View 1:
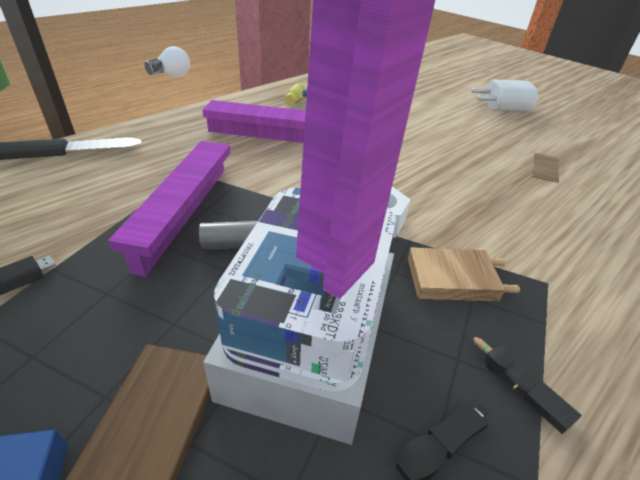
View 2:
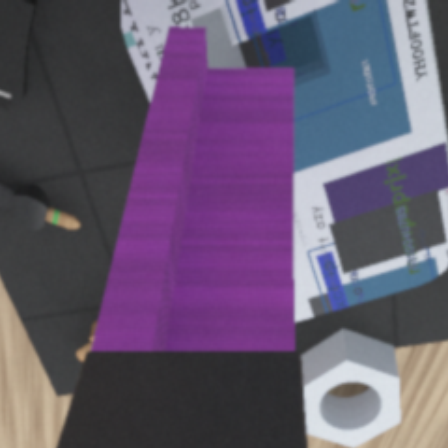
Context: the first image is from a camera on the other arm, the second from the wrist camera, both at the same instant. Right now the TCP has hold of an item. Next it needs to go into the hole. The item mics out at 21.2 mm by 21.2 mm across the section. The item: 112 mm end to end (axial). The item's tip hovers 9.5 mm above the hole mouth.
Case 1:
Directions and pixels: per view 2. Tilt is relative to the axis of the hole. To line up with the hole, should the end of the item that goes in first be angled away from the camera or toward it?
away

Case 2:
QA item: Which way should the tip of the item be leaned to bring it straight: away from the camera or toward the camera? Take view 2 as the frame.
The tip should be leaned 2° away from the camera.

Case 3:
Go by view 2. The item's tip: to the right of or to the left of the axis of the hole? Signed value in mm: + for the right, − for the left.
-5

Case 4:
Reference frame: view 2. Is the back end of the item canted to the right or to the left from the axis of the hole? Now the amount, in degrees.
left, 1°

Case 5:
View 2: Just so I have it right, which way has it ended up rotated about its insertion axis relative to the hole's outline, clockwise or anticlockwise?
Clockwise

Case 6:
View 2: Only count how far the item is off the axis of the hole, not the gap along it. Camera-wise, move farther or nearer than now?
Nearer

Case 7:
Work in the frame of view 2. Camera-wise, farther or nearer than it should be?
Farther
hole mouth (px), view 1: (313, 281)
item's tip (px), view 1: (330, 265)
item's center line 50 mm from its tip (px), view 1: (351, 114)
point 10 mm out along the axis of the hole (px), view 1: (314, 259)
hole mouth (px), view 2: (262, 64)
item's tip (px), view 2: (233, 94)
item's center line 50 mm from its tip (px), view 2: (217, 251)
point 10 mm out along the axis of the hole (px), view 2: (262, 86)
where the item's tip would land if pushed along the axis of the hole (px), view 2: (235, 73)
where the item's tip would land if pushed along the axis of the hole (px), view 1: (328, 285)

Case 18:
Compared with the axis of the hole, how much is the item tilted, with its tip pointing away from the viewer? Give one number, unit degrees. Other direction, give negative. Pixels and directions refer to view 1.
-1
